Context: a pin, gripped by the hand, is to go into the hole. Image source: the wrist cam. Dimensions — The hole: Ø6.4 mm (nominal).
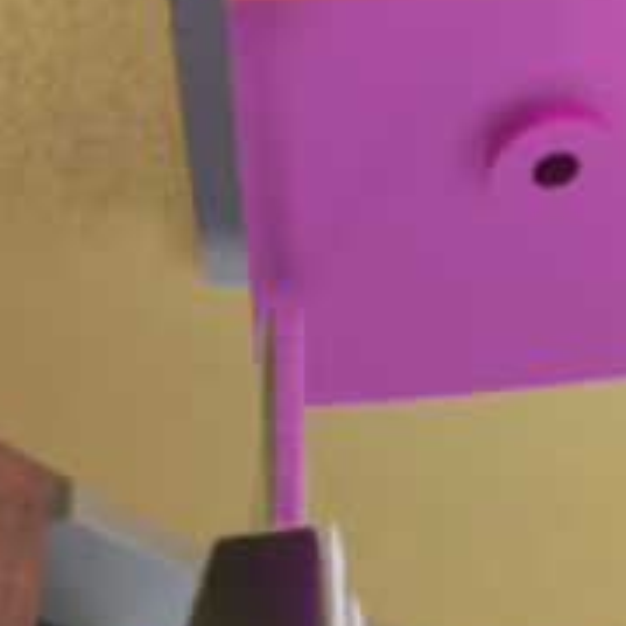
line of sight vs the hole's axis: 47.3 deg
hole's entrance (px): (556, 170)
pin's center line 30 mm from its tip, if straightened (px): (291, 513)
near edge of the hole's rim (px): (555, 152)
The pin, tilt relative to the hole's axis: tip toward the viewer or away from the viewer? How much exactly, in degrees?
away, 17.5 deg
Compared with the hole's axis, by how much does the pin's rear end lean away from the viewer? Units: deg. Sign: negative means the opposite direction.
-17.5
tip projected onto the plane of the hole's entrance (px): (282, 317)
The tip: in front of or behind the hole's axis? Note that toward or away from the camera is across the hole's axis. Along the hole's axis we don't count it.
behind
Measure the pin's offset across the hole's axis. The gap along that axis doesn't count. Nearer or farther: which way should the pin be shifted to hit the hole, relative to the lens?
Nearer
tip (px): (282, 322)
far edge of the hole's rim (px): (556, 187)
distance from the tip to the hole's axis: 44 mm
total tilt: 17.5 deg
